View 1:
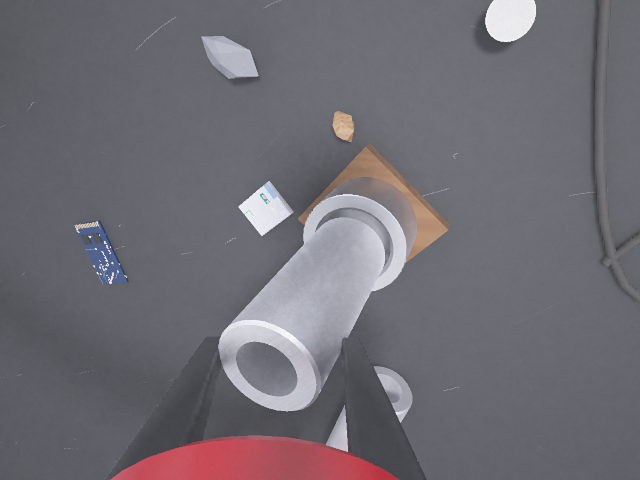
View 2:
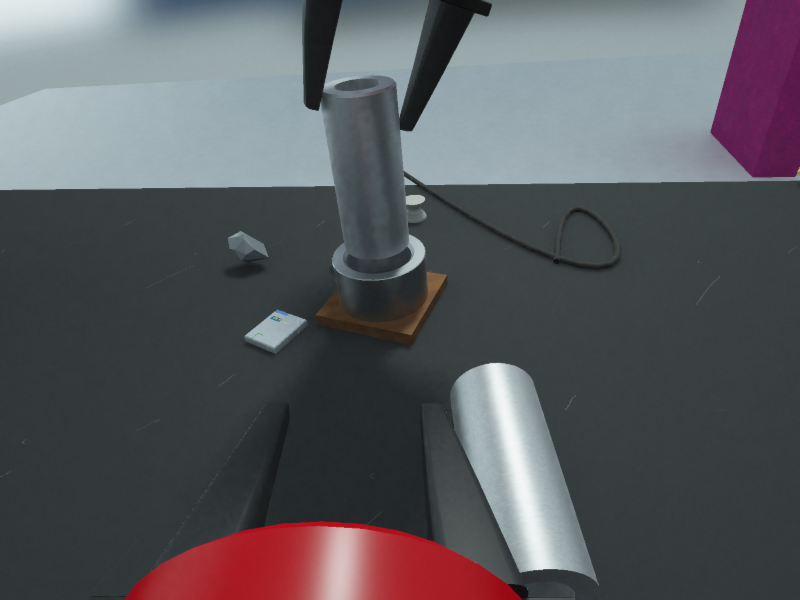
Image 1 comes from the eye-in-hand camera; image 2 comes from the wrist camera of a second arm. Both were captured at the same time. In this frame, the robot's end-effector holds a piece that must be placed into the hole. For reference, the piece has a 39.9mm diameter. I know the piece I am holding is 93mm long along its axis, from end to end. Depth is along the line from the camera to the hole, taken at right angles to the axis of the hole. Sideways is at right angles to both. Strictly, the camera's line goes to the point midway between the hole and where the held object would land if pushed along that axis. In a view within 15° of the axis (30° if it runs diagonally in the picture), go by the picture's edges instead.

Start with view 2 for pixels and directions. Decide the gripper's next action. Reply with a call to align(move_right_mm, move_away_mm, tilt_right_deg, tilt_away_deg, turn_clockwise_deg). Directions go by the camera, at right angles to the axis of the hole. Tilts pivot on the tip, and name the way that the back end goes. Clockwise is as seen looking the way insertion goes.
align(0.0, -0.1, 0, 0, 0)
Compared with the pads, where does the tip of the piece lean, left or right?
right
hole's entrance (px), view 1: (352, 246)
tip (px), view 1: (348, 252)
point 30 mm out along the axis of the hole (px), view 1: (334, 272)
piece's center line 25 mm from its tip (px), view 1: (332, 275)
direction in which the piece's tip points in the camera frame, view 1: [0.37, -0.43, 0.82]
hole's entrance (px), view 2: (378, 253)
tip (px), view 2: (377, 242)
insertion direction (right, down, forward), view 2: [0.09, 0.81, 0.58]
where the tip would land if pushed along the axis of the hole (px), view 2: (378, 253)
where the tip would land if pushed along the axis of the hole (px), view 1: (352, 246)
